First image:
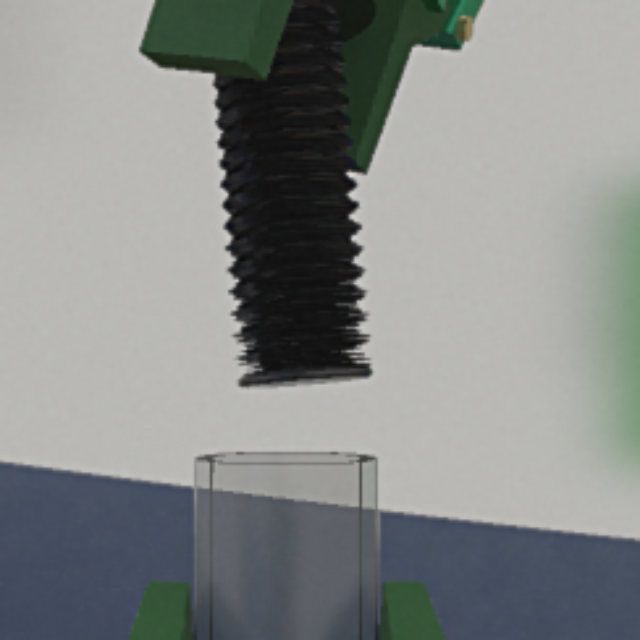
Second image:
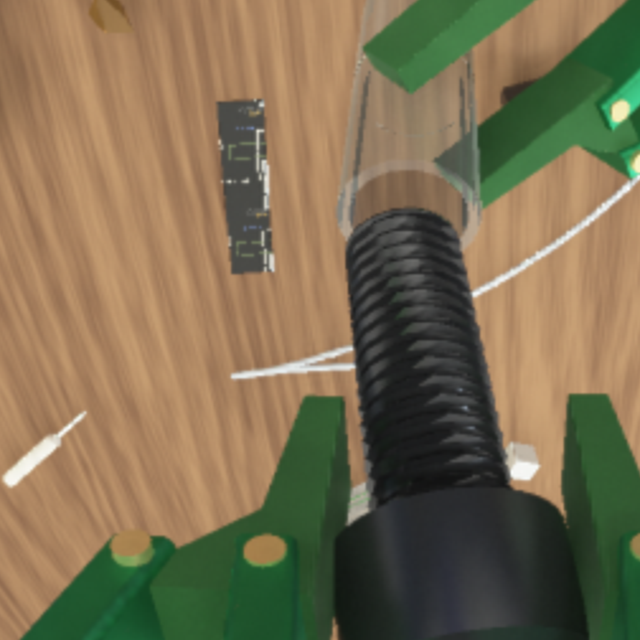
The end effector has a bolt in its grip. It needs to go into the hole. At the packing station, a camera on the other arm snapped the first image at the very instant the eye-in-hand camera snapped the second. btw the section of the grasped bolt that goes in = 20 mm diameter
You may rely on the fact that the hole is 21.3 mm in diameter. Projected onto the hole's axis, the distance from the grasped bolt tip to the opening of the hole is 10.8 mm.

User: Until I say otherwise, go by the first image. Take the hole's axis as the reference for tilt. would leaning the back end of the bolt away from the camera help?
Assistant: yes

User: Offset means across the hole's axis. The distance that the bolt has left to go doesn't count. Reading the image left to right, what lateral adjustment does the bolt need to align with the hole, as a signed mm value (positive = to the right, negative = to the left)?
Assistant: -3 mm
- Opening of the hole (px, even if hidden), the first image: (286, 459)
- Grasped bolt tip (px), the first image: (305, 382)
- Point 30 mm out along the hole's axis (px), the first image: (286, 253)
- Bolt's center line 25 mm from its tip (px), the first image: (291, 210)
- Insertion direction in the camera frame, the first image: [0.00, 1.00, -0.10]
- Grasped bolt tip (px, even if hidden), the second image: (402, 247)
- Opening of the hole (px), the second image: (408, 216)
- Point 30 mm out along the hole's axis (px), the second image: (403, 346)
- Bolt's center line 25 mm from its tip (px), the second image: (420, 365)
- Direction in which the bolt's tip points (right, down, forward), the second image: [-0.13, -0.72, 0.68]
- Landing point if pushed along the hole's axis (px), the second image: (404, 205)
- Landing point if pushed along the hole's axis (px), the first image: (306, 458)

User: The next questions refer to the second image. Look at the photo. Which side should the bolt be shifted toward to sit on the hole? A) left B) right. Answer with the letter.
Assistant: B

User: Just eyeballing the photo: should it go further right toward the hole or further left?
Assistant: It should go further right.

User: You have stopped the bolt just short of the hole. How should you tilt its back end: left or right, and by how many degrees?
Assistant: Left, 8°

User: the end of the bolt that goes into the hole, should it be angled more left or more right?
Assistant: right
